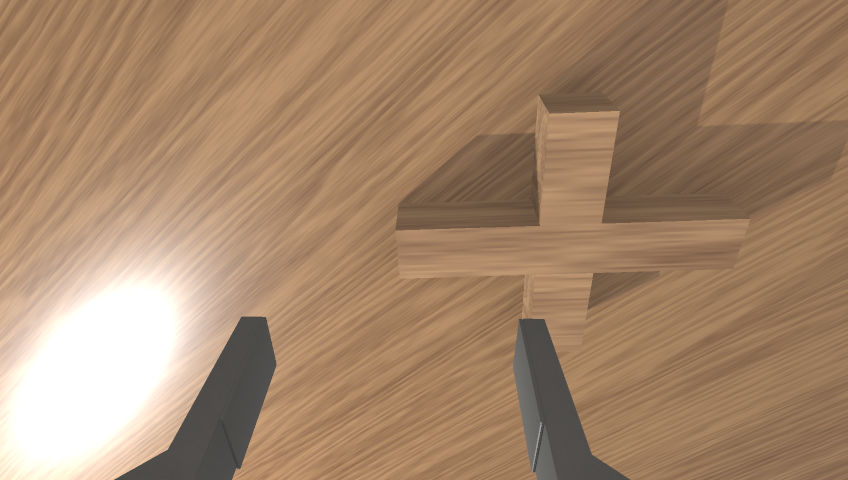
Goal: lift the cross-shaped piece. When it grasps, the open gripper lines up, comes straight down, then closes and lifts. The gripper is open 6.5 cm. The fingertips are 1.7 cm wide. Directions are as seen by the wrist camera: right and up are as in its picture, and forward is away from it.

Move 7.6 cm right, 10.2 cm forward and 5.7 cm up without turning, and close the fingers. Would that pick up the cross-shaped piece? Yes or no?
Yes
